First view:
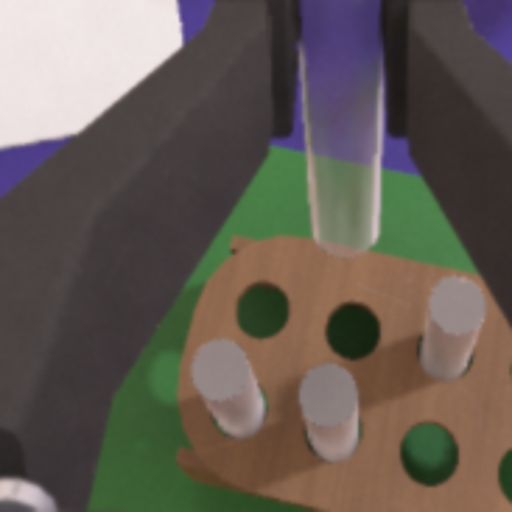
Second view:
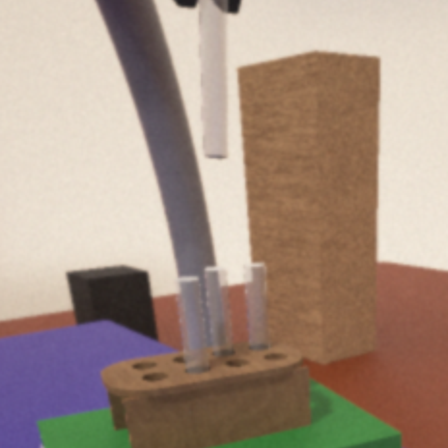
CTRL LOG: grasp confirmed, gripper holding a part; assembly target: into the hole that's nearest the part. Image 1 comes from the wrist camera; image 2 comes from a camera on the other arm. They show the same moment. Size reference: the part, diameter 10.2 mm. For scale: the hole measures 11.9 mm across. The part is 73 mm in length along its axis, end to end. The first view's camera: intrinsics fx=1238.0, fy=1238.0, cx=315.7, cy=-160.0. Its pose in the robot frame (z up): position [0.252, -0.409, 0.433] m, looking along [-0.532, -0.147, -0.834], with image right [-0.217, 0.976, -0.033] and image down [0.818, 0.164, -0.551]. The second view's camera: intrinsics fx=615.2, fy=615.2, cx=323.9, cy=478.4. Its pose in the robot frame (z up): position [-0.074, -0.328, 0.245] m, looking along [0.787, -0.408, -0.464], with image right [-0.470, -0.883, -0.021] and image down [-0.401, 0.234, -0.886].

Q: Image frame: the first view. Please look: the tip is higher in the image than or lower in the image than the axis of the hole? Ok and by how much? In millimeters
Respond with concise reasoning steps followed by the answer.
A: Tip at (345, 228), hole at (352, 330)
Gap along the axis ≈ 86.4 mm
Pushed straight in, it lands at (350, 348)
Its miss has a component of 17.9 px down in the image
Scale that way ≈ 5.04 px/mm
Offset = 17.9 / 5.04 = 3.6 mm
Final answer: lower, 3.6 mm

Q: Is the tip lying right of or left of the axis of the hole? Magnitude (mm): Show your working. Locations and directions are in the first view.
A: Tip at (345, 228), hole at (352, 330)
Gap along the axis ≈ 86.4 mm
Pushed straight in, it lands at (350, 348)
Its miss has a component of 2.2 px left
Scale that way ≈ 4.77 px/mm
Offset = 2.2 / 4.77 = 0.5 mm
Final answer: left, 0.5 mm

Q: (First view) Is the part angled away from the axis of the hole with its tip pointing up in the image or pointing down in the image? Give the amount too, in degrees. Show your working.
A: Tip at (345, 228)
50 mm back along its center line: (341, 45)
If it were straight, that would be at (340, 104)
The difference has a component of 60.8 px up in the image
At about 7.89 px/mm, that's 60.8 / 7.89 = 7.7 mm
Its top leans asin(7.7 / 50) = 9° that way, so its tip points down in the image
Final answer: down, 9 deg

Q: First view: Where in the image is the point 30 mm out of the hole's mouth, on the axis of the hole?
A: (351, 295)

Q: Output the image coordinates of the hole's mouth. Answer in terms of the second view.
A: (237, 363)

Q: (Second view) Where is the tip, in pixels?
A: (215, 157)

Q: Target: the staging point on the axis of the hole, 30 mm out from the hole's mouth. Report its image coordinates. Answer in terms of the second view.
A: (231, 298)

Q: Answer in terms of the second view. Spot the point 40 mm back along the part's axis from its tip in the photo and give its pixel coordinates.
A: (213, 38)

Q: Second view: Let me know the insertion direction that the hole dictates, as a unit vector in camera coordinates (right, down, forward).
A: [0.02, 0.89, 0.46]

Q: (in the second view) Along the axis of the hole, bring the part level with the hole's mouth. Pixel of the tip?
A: (234, 361)

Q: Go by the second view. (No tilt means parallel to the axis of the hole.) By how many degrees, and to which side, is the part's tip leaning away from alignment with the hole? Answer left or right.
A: 4 degrees, left

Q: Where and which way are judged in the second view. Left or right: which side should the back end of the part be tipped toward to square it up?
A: Left

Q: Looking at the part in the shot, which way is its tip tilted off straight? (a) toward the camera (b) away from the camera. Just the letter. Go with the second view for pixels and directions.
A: b

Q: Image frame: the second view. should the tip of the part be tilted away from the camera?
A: no
